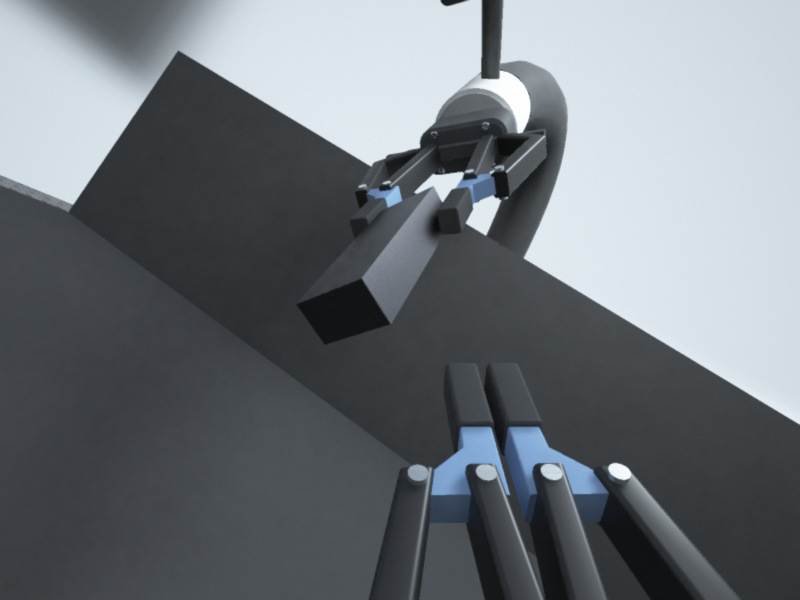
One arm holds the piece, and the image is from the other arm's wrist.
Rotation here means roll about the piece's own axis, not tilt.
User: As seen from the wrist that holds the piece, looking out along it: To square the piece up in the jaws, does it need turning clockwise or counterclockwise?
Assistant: counterclockwise
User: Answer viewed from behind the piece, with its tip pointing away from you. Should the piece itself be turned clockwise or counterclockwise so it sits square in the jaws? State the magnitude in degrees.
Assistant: counterclockwise, 17°
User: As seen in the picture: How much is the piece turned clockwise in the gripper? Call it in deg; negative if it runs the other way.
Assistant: -17
